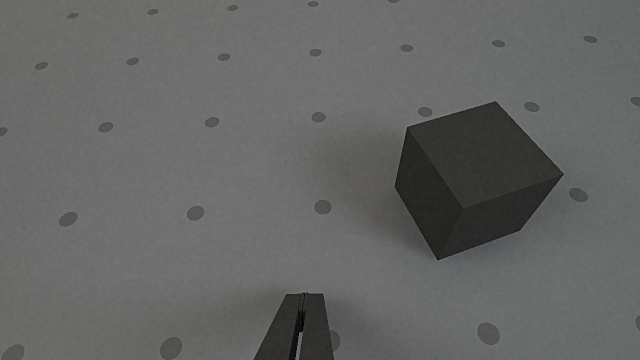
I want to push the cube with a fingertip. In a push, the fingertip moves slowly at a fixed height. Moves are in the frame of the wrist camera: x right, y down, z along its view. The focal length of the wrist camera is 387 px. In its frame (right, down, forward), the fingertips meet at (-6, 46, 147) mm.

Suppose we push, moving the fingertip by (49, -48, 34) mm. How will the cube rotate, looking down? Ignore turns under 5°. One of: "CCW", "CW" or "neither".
CW

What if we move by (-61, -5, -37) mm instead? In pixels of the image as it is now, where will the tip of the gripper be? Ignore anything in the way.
(86, 324)

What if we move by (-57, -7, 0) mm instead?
(154, 284)
